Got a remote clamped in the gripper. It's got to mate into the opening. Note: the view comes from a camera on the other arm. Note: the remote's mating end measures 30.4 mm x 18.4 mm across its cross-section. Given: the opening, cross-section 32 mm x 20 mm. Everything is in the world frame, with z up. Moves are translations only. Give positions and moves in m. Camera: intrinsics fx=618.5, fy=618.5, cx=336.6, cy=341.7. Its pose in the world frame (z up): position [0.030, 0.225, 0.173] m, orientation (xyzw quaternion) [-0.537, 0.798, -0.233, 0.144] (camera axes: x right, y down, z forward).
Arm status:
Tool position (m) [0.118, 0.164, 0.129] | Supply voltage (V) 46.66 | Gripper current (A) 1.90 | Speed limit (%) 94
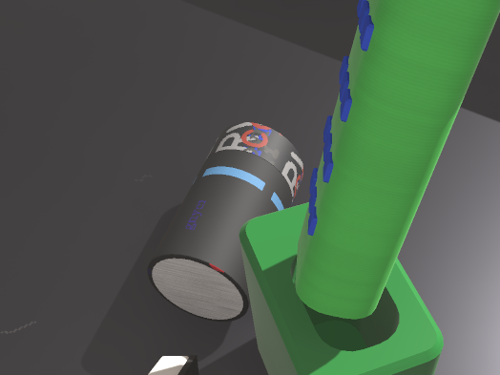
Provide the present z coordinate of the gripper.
0.129
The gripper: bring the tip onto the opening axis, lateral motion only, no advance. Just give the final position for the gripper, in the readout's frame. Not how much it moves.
[0.117, 0.162, 0.129]
